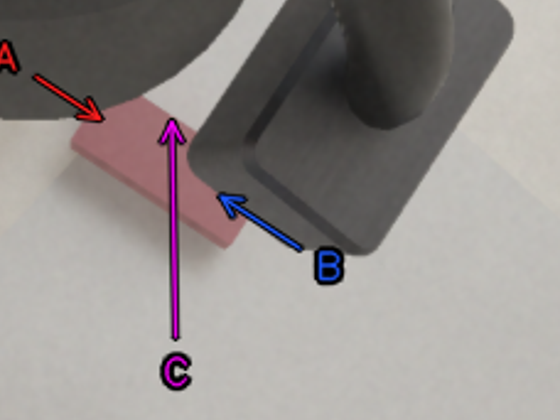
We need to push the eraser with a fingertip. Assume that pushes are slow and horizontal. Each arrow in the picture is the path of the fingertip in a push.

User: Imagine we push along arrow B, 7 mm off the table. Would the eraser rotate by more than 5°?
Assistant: No.
